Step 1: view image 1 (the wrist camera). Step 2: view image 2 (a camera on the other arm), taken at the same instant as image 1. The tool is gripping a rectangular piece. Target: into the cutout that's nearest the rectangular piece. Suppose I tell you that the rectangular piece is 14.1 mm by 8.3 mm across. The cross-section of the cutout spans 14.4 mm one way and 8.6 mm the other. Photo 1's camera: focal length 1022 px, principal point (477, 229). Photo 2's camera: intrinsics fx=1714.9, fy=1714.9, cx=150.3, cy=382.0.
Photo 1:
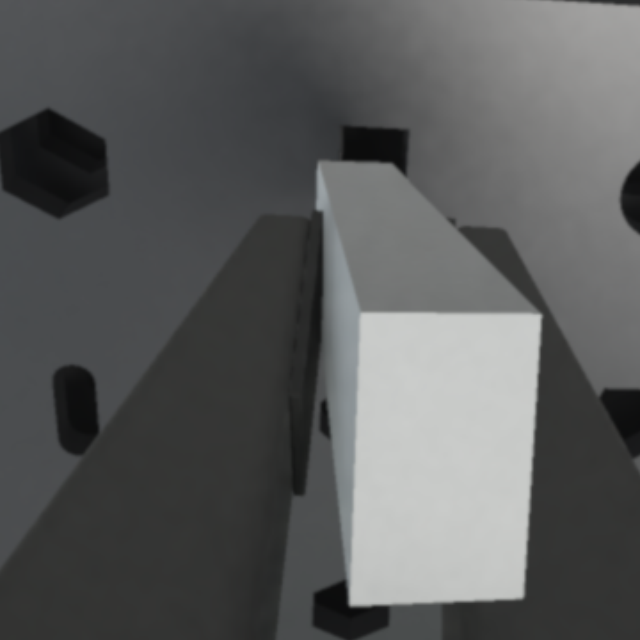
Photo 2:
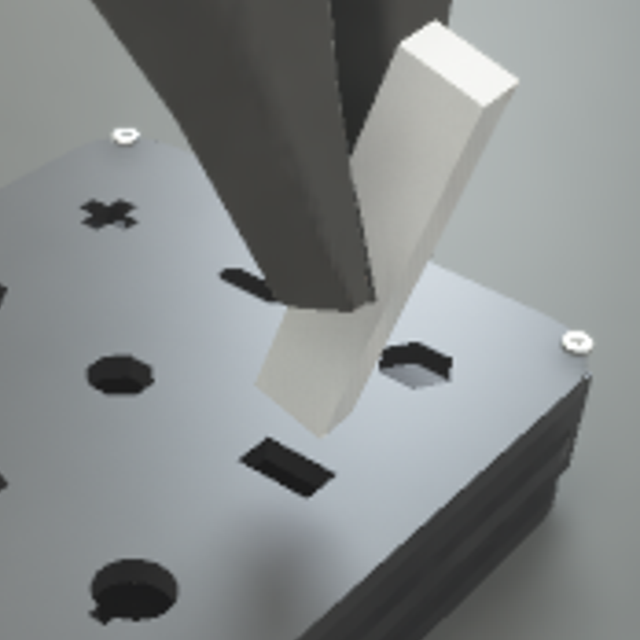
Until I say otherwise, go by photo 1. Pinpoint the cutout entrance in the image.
(372, 180)
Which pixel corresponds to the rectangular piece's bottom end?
(352, 223)
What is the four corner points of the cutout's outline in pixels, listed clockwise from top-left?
(339, 125), (409, 129), (403, 233), (336, 230)
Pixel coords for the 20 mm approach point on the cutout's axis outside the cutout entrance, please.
(370, 251)
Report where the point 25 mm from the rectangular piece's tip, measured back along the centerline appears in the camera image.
(368, 264)
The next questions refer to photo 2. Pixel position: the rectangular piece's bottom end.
(302, 399)
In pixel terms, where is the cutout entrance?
(287, 467)
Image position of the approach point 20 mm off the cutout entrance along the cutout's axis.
(299, 370)
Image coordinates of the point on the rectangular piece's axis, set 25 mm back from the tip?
(349, 299)
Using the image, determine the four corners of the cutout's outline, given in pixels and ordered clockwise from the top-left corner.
(236, 460), (267, 436), (337, 474), (307, 499)
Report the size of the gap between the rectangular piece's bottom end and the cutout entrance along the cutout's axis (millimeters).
13 mm
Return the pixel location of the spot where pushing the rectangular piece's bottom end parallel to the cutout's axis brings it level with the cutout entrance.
(294, 461)
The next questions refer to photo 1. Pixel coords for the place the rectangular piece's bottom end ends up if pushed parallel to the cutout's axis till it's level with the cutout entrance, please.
(355, 179)
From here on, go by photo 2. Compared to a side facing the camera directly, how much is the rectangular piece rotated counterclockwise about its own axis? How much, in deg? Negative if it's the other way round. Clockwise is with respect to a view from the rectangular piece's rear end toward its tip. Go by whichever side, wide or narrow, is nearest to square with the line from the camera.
-20
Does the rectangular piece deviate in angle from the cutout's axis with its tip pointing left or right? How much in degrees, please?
Left, 12°
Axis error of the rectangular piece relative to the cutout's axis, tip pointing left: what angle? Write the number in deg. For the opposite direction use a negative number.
12
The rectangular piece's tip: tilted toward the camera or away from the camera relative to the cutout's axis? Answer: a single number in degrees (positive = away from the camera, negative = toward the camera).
12
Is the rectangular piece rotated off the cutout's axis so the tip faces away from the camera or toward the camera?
Away
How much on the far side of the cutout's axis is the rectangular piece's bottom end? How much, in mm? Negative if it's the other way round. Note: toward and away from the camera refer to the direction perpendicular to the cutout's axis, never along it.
2
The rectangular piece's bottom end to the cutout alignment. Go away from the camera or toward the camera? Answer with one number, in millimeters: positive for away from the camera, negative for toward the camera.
-2
